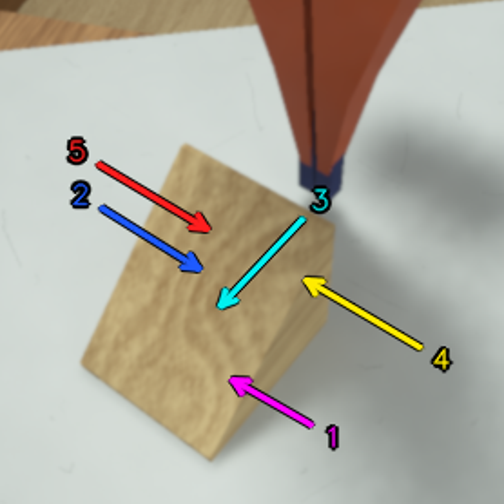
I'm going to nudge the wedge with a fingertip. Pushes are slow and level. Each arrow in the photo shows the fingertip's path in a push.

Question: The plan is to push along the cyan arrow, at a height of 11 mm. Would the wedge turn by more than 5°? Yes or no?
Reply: No
